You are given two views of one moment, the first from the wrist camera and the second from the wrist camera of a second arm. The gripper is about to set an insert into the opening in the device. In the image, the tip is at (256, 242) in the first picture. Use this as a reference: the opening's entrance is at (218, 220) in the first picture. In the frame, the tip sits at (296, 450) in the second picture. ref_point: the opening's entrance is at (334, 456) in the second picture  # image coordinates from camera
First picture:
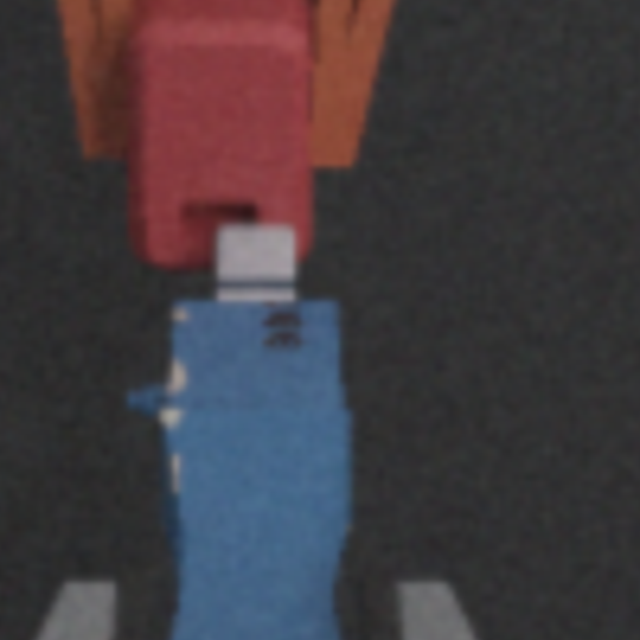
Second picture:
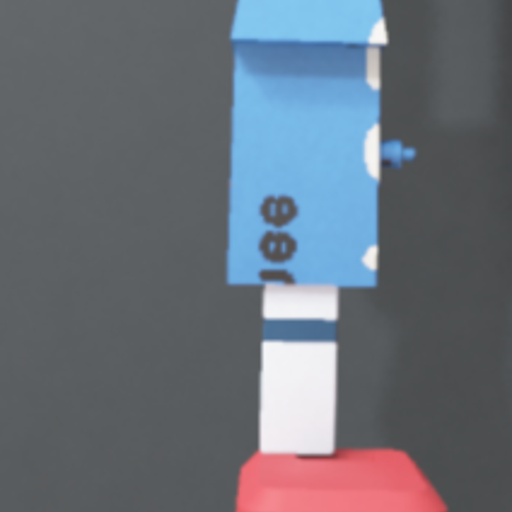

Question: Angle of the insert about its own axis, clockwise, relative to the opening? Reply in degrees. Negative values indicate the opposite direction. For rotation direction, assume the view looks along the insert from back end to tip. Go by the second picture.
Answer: 0.0
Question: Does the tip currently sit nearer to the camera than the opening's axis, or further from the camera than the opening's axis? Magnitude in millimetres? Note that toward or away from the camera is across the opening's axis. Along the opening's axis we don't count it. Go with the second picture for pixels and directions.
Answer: 2.1 mm further
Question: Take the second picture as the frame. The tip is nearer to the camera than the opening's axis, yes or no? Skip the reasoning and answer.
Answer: No
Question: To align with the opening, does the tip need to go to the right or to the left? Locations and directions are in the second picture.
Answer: Right
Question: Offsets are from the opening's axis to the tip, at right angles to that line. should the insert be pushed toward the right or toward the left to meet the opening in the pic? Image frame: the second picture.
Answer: toward the right
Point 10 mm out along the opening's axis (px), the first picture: (216, 277)
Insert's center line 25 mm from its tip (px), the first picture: (256, 398)
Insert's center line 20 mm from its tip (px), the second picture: (302, 216)
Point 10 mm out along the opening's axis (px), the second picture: (337, 336)
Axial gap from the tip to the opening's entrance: 0.2 mm
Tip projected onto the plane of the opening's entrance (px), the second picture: (296, 452)
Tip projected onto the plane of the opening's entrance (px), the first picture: (256, 241)
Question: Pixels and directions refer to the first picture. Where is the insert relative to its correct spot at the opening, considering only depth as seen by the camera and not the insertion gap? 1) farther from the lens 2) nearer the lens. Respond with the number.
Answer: 1
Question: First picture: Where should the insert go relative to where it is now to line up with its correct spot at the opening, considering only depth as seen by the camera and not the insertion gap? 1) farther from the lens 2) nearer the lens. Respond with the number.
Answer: 2
